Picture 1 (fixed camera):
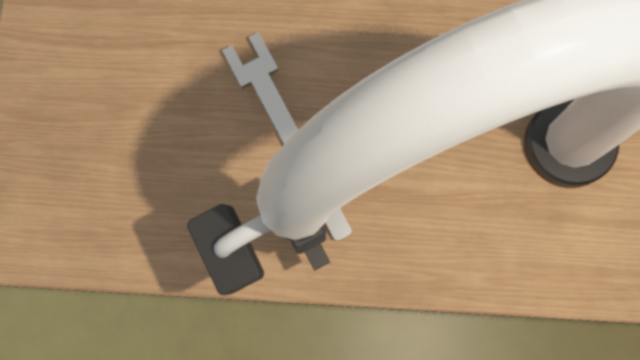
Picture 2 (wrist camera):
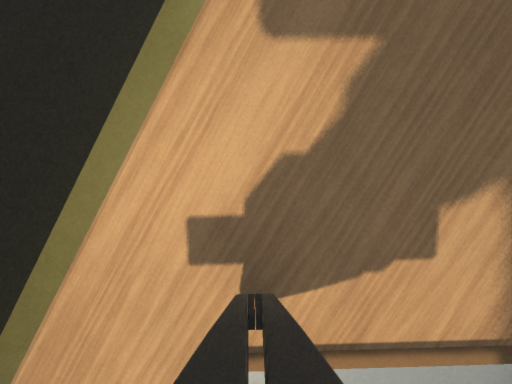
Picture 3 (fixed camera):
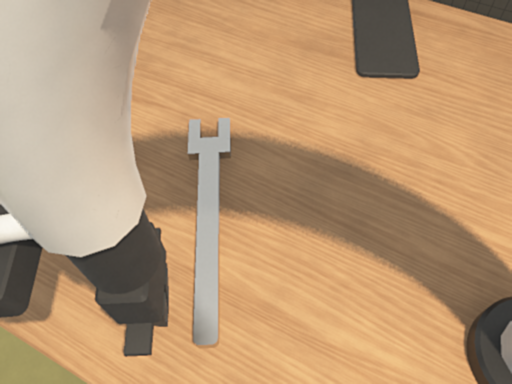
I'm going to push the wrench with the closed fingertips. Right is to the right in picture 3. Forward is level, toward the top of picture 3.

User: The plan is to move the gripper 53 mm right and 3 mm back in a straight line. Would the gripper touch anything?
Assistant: Yes
